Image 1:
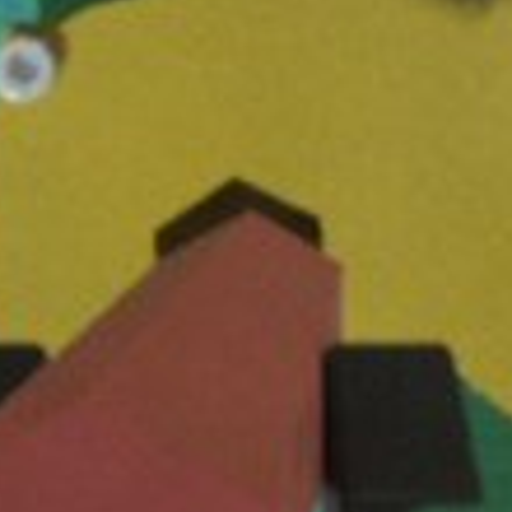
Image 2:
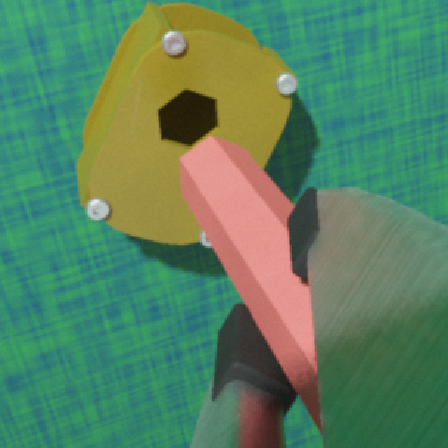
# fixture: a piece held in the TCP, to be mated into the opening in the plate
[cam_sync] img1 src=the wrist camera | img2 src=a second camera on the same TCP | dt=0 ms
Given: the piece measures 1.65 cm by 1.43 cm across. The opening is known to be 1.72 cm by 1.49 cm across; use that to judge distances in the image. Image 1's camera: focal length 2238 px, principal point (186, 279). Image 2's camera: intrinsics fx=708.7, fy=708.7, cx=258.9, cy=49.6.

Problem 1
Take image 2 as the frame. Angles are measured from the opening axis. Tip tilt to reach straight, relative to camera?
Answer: 2° toward the camera.

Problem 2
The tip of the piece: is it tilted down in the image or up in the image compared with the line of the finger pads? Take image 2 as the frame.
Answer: down

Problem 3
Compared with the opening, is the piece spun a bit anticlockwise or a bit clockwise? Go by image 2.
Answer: clockwise

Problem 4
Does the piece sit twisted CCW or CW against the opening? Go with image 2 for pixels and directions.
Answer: It sits twisted 4° CW.

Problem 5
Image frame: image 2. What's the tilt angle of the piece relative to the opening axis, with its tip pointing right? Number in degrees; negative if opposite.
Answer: -5
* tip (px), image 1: (249, 316)
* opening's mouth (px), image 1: (241, 273)
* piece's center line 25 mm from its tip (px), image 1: (222, 364)
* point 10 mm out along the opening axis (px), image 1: (244, 290)
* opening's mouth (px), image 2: (189, 120)
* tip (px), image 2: (212, 170)
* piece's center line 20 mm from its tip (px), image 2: (243, 214)
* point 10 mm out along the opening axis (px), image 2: (197, 138)
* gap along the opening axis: 25 mm
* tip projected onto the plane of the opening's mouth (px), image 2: (189, 120)
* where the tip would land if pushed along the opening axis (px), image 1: (241, 271)

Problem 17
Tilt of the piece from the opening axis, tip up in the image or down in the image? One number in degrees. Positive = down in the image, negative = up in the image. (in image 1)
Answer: 2

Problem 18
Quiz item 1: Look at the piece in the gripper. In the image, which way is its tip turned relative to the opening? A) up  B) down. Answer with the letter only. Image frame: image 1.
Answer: B
